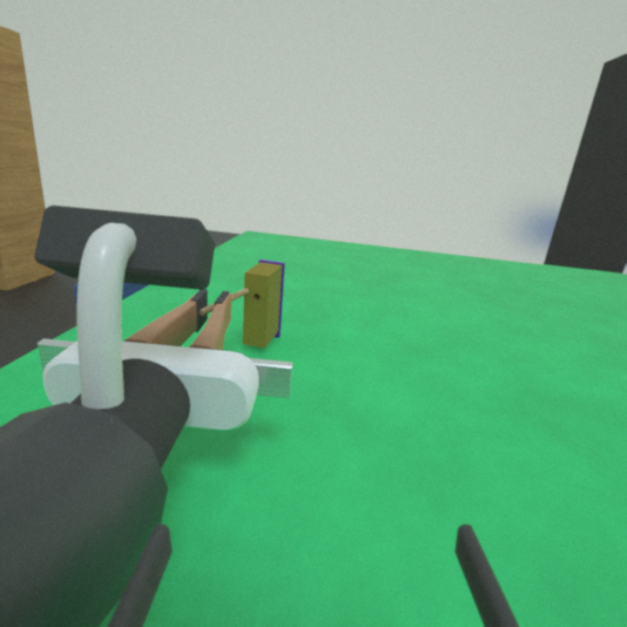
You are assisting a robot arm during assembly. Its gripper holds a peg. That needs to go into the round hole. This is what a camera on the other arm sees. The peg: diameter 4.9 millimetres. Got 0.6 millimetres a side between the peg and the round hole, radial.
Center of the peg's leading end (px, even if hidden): [246, 290]
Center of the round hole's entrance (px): [256, 297]
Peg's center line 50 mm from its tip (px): [210, 308]
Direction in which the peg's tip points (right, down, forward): [0.38, -0.31, 0.87]
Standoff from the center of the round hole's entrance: 0.5 mm
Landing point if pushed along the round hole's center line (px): [246, 290]
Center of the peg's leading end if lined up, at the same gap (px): [256, 297]
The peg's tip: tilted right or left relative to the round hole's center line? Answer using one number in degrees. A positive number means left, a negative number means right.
-11
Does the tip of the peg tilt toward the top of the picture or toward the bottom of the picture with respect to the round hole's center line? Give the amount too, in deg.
Down, 1 degree
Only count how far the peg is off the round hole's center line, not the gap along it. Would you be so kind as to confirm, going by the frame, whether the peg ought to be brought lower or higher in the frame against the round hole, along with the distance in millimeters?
Lower, 5.2 mm
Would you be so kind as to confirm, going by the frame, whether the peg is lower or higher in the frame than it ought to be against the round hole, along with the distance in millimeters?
Higher, 5.2 mm
